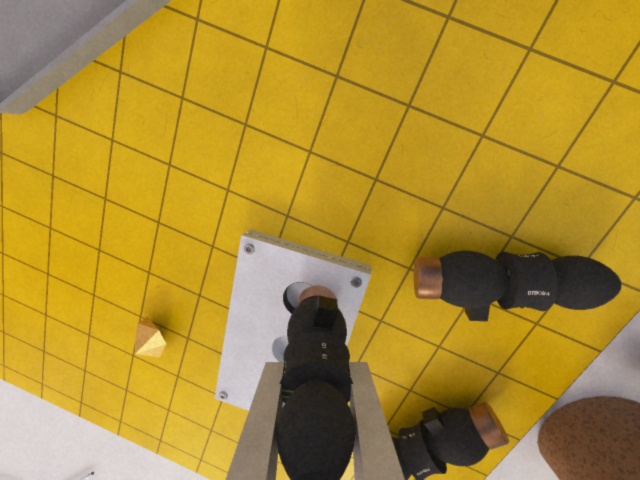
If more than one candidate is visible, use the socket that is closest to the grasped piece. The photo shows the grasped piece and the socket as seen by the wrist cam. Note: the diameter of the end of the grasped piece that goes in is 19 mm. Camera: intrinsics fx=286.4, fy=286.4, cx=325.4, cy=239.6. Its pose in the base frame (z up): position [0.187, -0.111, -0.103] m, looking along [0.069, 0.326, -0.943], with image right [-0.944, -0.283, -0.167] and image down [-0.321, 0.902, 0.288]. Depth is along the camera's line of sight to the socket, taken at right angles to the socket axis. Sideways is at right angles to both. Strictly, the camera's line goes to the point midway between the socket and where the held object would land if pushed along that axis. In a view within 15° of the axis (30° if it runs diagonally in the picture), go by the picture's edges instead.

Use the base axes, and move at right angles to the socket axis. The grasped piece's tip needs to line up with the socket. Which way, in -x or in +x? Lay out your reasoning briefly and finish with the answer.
Move right ≈ -6.9 mm, along [-0.99, 0.10, 0.00]
Move away from the camera ≈ 4.5 mm, along [0.10, 0.99, 0.00]
x: -6.9 × -0.99 + 4.5 × 0.1 = 7.3 mm
=> +x
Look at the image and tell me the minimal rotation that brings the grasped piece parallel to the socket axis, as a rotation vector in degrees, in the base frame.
[3, 12, 0]
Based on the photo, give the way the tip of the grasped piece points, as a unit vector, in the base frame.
[0.21, -0.04, -0.98]
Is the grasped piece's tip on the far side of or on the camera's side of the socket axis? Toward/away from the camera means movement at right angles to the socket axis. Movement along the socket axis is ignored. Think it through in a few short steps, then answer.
Tip at [317, 301], socket at [302, 300]
Gap along the axis ≈ 2.1 mm
Pushed straight in, it lands at [318, 299]
Its miss has a component of 7.9 px towards the camera
Scale that way ≈ 1.74 px/mm
Offset = 7.9 / 1.74 = 4.5 mm
=> Camera's side
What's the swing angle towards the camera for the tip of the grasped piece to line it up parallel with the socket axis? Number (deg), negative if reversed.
-1
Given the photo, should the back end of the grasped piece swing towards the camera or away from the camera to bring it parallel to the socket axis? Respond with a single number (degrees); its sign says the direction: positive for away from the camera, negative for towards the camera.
-1
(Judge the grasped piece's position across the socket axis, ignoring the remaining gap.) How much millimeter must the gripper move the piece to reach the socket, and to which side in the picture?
6.9 mm to the left
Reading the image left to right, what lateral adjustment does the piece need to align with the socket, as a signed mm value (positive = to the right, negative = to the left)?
-6.9 mm
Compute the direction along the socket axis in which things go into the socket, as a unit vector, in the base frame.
[0.00, 0.00, -1.00]
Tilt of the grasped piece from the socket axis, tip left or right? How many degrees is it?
Left, 12 degrees
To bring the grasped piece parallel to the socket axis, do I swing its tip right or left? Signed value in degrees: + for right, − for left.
+12
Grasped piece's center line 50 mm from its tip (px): [316, 389]
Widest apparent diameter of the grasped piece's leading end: 37 px
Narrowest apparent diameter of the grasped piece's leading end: 31 px
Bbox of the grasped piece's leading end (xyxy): [299, 285, 335, 316]
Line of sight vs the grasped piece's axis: 35 degrees
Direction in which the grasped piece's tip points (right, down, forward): [-0.02, -0.39, 0.92]
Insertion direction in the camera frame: [0.17, -0.29, 0.94]
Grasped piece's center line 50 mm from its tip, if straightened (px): [287, 376]
